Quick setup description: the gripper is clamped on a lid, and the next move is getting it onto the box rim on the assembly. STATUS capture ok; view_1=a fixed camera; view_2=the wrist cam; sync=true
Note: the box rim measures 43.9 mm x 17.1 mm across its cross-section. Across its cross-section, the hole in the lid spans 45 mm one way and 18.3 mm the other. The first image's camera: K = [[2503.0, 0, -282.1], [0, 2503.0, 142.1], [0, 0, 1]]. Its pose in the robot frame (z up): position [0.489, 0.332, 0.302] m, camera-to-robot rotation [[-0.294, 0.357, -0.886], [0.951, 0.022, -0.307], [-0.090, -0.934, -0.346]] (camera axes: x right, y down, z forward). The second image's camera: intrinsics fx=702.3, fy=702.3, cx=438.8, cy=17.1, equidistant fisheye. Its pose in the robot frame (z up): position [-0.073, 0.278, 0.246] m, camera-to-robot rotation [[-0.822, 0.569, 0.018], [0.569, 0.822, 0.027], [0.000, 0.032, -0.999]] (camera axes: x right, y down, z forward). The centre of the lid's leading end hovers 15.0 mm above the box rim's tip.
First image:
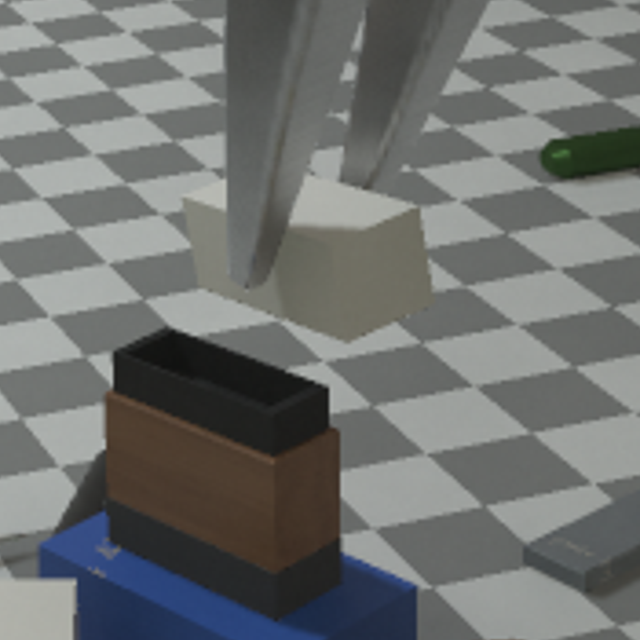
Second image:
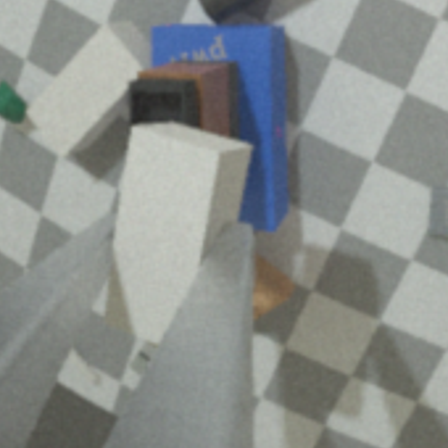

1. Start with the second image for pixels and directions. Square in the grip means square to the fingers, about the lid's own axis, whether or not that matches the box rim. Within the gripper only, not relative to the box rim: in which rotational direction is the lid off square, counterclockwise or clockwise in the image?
Clockwise

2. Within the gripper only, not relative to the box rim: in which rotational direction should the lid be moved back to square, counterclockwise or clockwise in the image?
Counterclockwise

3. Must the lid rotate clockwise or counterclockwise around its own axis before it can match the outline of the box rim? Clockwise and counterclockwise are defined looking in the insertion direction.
Counterclockwise

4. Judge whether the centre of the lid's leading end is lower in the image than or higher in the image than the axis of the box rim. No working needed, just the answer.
Lower

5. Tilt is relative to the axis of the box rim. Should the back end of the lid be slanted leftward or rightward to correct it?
It should be slanted rightward.

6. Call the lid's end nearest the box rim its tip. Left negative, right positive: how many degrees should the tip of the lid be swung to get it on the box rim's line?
-4°

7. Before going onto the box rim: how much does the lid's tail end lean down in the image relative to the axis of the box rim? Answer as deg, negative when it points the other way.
-8

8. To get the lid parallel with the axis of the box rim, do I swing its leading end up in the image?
Yes

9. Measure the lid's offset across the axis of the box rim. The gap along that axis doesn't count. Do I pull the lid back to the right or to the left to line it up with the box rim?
left

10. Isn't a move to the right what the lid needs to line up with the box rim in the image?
No
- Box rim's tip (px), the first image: [217, 368]
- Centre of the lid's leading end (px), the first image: [313, 296]
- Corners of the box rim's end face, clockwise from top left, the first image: [112, 351], [167, 326], [328, 386], [272, 415]
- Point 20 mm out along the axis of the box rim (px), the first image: [215, 280]
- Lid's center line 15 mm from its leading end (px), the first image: [301, 229]
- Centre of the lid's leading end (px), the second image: [194, 226]
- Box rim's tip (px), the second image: [159, 161]
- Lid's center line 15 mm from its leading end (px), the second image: [168, 238]
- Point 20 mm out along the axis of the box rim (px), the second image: [129, 179]
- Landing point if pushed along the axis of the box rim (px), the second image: [212, 209]
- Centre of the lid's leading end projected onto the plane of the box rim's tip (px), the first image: [313, 362]

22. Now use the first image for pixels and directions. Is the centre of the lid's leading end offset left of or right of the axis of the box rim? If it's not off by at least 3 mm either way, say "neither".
Right

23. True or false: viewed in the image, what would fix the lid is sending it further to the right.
False

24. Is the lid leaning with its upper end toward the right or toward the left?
Its upper end is leaning toward the left.
